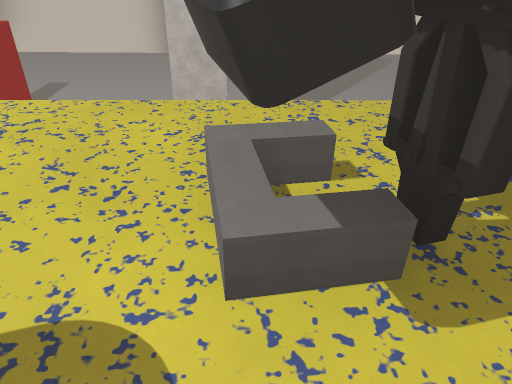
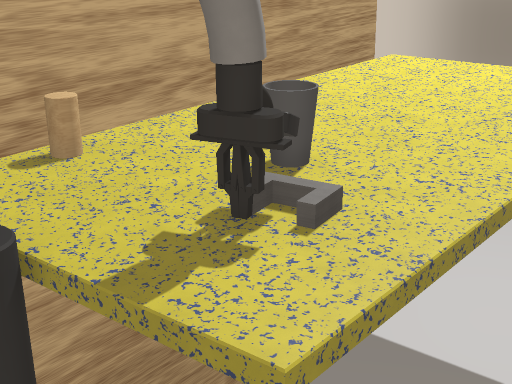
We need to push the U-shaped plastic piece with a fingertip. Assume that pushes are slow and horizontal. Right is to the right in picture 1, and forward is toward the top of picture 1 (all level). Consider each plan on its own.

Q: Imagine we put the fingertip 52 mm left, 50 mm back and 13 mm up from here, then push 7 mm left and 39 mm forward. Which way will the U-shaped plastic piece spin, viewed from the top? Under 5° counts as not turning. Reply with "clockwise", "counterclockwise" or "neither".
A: neither

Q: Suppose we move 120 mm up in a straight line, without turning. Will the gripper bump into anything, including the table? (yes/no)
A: no

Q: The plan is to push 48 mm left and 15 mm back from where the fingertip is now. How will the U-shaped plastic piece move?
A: It slides, and turns clockwise by about 25° (seen from above).

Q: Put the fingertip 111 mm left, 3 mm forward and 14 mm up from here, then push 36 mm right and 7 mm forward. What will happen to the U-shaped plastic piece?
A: It slides, and turns counterclockwise by about 5° (seen from above).

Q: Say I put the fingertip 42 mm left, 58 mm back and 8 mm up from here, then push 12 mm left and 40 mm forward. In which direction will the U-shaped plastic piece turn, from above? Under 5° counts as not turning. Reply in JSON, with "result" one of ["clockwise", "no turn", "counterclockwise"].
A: {"result": "no turn"}
